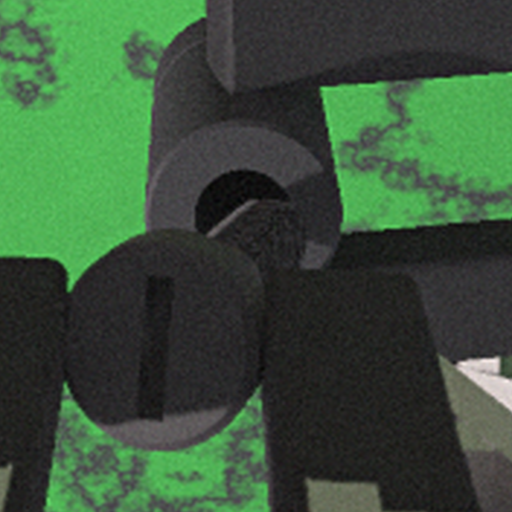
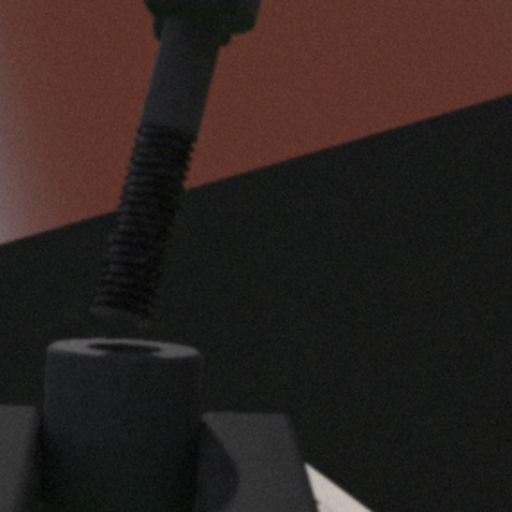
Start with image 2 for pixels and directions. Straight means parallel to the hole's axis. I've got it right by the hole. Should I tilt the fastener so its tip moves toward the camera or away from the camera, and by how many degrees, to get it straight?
Tip away from the camera, 12°
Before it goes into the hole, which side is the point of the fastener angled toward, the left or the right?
It's angled toward the left.
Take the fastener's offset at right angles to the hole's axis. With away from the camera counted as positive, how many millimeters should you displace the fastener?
1.6 mm
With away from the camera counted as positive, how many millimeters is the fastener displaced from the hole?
-1.6 mm
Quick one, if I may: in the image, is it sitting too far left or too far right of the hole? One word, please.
left
